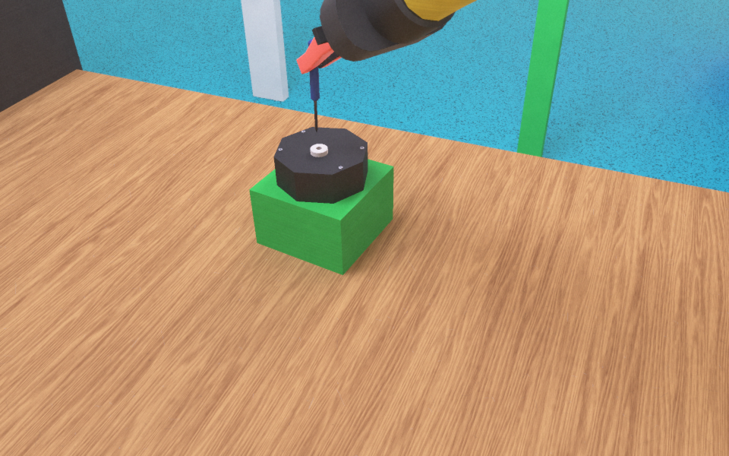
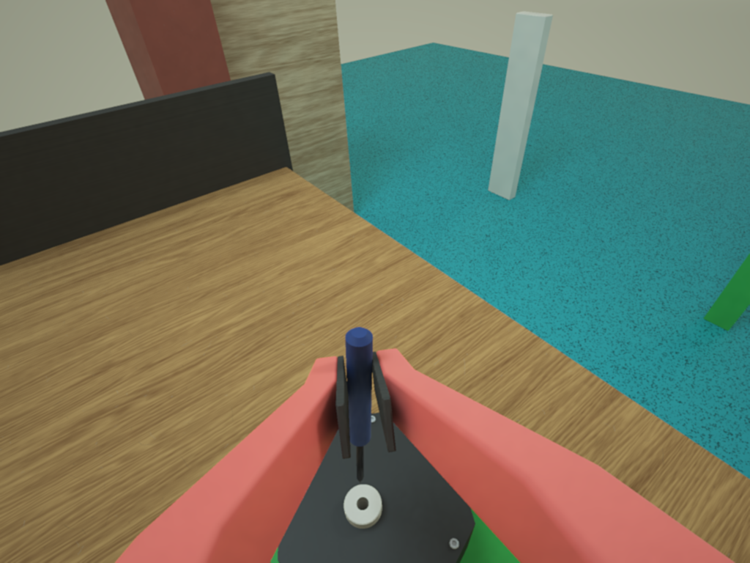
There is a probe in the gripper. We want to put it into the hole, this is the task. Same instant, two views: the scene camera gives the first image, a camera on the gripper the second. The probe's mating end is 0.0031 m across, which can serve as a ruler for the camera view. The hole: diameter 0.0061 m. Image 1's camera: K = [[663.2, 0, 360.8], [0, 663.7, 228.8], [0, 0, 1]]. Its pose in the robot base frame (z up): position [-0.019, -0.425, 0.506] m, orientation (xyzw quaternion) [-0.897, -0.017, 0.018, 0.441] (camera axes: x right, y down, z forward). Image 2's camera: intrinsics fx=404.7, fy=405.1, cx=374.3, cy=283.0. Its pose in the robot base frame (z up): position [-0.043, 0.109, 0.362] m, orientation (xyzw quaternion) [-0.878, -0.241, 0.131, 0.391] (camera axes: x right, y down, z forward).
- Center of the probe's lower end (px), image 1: [316, 132]
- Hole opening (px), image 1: [318, 148]
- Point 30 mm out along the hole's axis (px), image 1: [317, 122]
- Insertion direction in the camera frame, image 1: [0.02, 0.79, 0.61]
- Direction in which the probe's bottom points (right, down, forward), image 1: [0.00, 0.85, 0.53]
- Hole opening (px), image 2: [362, 503]
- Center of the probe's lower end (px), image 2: [360, 482]
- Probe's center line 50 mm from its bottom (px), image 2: [359, 416]
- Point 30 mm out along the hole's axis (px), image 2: [358, 476]
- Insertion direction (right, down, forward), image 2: [0.04, 0.75, 0.66]
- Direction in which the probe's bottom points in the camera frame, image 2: [-0.02, 0.80, 0.60]
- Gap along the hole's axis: 17 mm
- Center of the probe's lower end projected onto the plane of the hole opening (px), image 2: [362, 497]
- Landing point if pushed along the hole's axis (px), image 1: [317, 147]
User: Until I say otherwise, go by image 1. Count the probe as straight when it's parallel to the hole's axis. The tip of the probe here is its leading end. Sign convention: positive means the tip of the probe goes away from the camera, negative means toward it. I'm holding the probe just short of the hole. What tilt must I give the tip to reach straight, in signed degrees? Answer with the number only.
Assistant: 6
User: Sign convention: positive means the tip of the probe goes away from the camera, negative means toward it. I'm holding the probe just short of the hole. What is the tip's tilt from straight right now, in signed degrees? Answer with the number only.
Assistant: -6
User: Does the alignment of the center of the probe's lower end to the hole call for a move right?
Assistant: Yes
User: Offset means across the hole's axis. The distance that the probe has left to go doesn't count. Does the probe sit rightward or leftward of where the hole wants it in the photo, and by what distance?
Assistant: Leftward, 1 mm
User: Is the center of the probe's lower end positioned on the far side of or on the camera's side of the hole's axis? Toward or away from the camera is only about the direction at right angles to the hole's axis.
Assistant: Far side
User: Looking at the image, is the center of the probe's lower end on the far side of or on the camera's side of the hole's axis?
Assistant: Far side
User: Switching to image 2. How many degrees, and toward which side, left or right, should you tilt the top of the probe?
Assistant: 4 degrees, left
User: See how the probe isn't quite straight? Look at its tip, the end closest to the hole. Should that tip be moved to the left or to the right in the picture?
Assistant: Right
